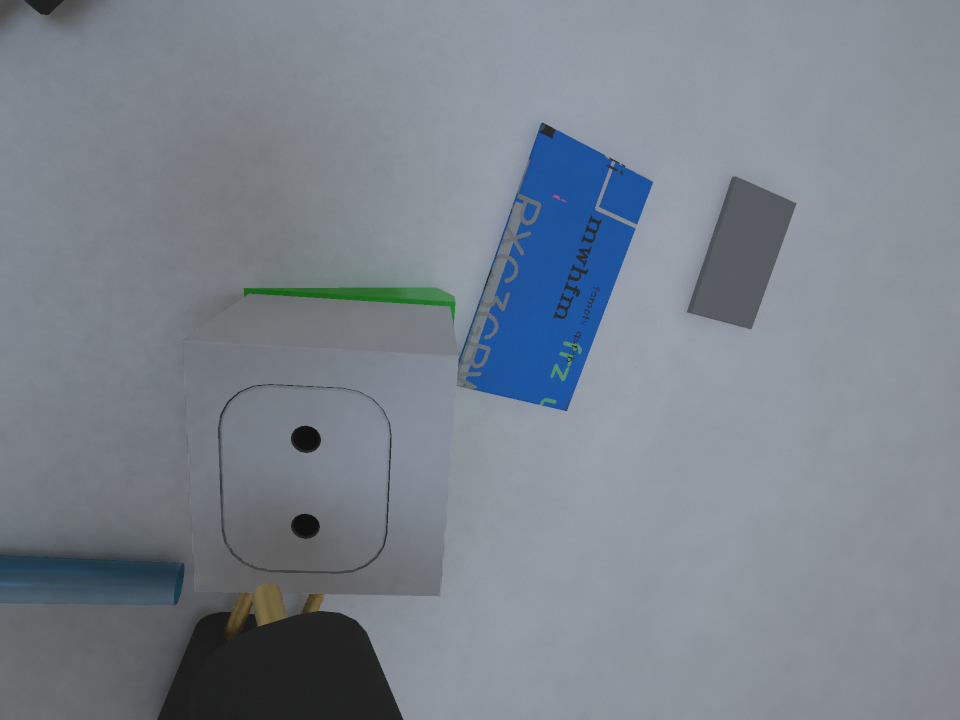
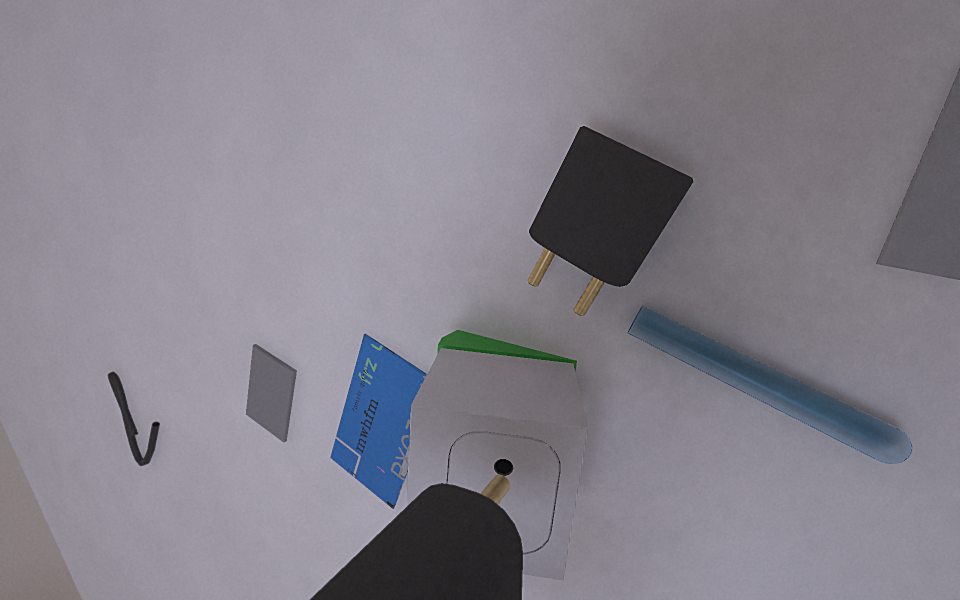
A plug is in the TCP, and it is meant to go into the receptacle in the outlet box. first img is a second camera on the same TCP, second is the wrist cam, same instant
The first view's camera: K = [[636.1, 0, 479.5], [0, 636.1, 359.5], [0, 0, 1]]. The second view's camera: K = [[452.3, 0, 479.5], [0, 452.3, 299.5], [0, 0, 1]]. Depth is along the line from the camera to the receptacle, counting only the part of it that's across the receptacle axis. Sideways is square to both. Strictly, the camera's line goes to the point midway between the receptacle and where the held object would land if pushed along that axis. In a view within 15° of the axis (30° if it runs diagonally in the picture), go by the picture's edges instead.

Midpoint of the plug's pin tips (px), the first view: x=272, y=639
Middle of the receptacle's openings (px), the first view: x=305, y=483
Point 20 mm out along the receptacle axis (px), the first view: x=284, y=540
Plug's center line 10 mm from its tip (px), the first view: x=282, y=685
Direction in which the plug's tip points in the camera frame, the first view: [-0.43, -0.31, 0.85]
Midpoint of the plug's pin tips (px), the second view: x=501, y=519
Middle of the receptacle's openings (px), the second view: x=500, y=494
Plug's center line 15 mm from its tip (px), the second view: x=471, y=563
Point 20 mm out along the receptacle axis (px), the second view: x=495, y=547
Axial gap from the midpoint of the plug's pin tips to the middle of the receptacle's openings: 26.6 mm
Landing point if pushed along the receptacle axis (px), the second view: x=507, y=452
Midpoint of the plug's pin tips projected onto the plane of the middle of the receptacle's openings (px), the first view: x=302, y=547
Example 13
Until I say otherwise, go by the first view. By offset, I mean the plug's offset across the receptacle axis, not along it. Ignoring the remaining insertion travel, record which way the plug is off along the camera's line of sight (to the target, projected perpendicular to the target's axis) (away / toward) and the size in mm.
Away, 14.0 mm
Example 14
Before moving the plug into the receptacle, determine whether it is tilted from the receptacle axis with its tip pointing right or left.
Left
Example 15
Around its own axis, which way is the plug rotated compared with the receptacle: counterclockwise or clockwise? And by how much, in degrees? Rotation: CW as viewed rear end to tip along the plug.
5.4° counterclockwise
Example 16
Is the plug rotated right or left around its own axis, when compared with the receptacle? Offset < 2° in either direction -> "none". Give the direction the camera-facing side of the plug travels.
Left
